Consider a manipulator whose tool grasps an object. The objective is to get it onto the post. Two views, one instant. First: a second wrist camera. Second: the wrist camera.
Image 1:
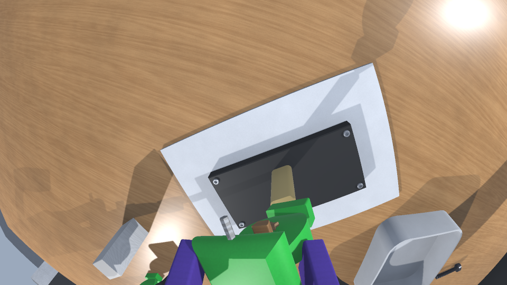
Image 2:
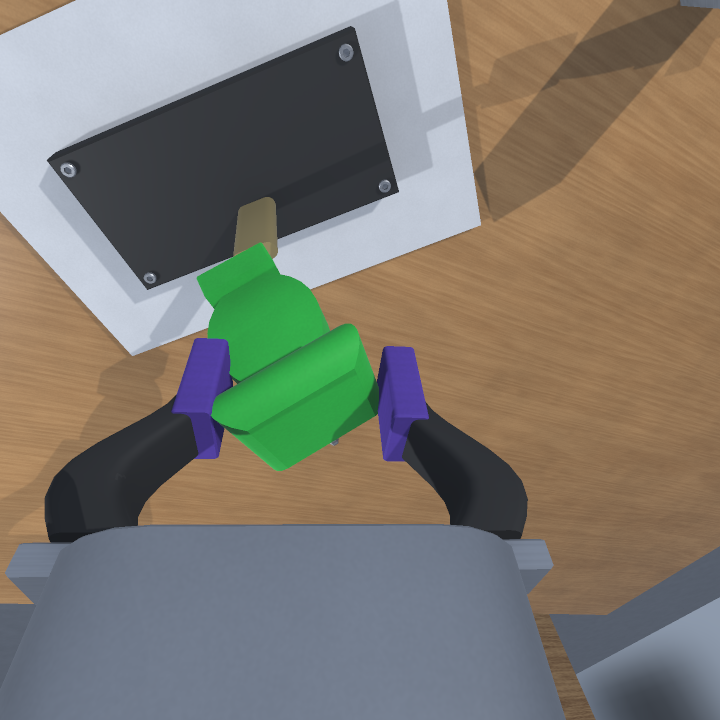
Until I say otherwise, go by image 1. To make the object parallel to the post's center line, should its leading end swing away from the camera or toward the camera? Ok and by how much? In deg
toward, 12 deg
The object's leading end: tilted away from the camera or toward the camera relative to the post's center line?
away
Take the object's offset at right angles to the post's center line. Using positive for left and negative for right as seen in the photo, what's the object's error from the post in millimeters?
-5.8 mm
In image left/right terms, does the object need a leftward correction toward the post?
Yes
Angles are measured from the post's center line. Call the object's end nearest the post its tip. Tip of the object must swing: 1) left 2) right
1
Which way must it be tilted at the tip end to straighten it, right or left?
left
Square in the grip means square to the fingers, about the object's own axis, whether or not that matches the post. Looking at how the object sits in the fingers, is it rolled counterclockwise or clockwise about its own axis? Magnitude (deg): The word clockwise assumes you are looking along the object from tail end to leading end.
counterclockwise, 21 deg
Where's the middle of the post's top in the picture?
(283, 202)
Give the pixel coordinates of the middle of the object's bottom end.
(293, 211)
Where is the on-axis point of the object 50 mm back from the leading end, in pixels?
(259, 263)
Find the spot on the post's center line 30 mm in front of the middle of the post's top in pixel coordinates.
(284, 235)
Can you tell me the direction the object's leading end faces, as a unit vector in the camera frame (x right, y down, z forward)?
[0.43, -0.18, 0.89]
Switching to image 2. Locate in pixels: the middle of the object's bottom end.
(237, 273)
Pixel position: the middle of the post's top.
(255, 255)
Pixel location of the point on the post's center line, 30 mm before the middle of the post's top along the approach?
(253, 301)
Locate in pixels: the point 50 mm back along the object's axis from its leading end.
(295, 380)
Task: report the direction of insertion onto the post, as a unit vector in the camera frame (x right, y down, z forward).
[-0.16, -0.64, 0.75]
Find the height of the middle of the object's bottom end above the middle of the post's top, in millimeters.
10.7 mm
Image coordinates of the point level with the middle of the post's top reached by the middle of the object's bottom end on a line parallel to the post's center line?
(239, 258)
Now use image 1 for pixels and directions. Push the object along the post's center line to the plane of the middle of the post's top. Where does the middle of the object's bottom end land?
(292, 201)
